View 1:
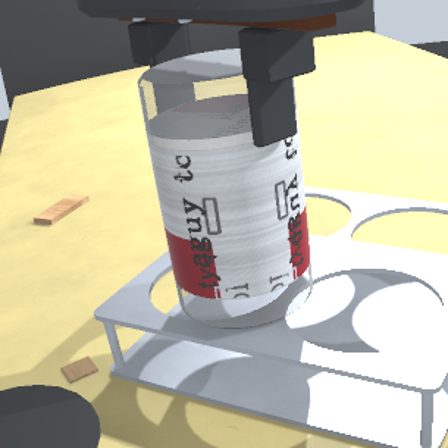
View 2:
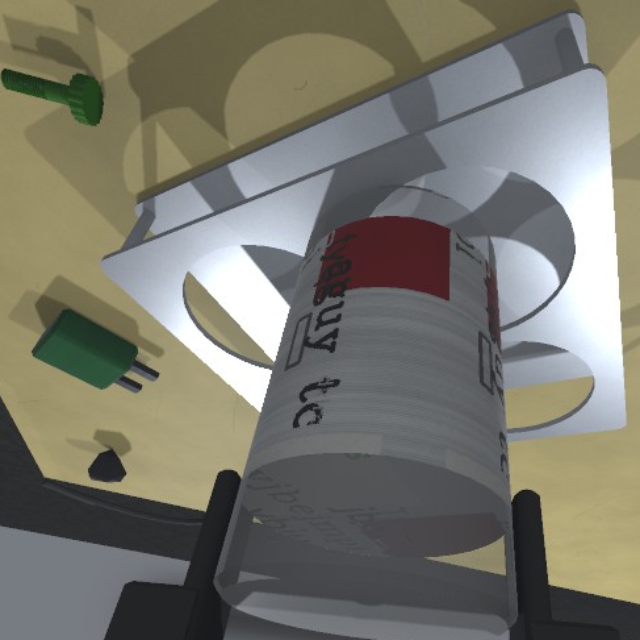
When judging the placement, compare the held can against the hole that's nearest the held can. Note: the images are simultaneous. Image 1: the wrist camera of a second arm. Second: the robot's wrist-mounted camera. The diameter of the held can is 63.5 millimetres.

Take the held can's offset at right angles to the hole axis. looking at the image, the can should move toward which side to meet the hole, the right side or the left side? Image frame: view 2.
the right side
